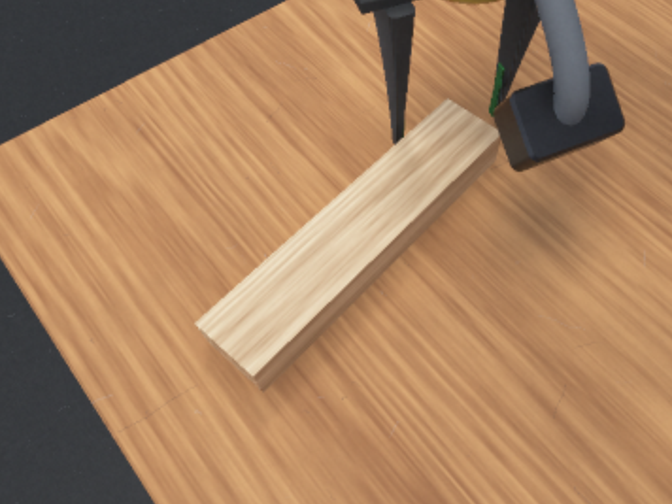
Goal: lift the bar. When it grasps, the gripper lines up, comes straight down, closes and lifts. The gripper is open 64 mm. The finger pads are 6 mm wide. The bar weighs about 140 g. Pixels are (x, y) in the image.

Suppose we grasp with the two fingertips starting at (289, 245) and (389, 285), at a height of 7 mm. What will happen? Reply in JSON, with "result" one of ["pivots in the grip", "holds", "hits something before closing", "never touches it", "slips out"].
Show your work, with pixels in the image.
Way in: clear.
The fingers overlap it by 19 mm from their tips.
Width at the pads: 46 mm
Once gripped, the pads press on it about 15° from head-on.
Weight: about 140 g
Center of mass: (363, 231), 24 mm horizontally from the middle of where it's gripped
The pads can hold that.
Answer: {"result": "holds"}
